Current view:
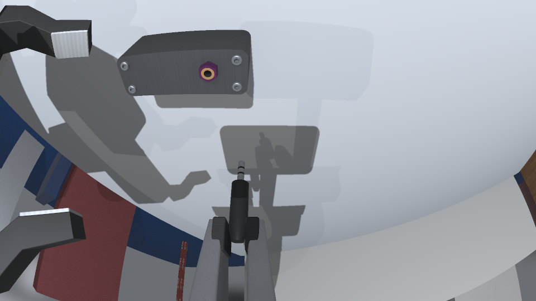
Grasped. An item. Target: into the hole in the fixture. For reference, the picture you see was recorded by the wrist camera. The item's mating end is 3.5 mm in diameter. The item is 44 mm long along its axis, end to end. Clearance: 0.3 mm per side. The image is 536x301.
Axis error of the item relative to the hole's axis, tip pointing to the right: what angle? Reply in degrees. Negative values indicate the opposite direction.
0
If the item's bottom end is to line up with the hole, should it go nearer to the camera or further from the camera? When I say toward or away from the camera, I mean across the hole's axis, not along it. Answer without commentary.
Nearer
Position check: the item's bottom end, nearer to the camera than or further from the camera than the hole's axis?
Further
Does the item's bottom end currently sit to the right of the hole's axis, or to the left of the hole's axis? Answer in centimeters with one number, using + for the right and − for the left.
2.51
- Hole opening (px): (207, 73)
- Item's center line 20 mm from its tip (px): (239, 194)
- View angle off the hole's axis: 32°
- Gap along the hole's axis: 2.24 cm
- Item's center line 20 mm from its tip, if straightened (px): (239, 194)
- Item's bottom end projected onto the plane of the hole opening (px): (243, 132)
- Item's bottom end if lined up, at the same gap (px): (197, 101)
